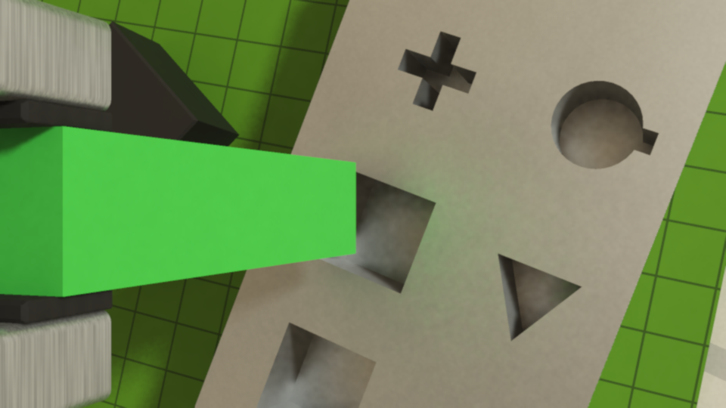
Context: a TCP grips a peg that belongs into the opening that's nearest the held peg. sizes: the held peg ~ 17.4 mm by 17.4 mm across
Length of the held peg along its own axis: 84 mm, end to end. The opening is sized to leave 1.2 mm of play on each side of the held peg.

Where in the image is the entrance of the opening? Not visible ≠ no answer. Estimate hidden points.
x=374, y=230
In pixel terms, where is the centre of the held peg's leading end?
x=313, y=207
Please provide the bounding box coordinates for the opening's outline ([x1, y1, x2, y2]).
[316, 169, 436, 293]
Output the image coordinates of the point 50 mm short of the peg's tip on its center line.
x=171, y=209
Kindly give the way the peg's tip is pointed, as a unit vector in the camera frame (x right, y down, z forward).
[0.35, 0.00, 0.94]
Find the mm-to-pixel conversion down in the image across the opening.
4.9
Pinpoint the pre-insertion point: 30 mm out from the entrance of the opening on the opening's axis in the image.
x=325, y=222
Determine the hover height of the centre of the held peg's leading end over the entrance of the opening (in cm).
1.39 cm
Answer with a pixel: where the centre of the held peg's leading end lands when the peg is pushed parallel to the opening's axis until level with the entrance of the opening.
x=337, y=212
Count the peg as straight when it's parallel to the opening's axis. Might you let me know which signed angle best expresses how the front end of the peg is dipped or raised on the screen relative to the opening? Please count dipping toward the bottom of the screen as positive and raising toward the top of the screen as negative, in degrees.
-4.8°
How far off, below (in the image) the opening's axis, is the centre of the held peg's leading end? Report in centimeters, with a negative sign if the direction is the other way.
-0.22
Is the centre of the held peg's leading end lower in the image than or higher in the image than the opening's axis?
higher
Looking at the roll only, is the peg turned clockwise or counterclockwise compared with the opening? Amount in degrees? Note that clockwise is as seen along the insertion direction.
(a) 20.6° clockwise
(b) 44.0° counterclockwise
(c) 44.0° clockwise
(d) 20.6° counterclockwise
d
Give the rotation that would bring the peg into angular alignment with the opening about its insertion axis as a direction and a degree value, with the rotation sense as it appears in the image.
clockwise 20.6 deg
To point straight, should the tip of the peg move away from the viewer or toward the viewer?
away
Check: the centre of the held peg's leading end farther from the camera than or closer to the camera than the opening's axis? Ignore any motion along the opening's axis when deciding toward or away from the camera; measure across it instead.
farther
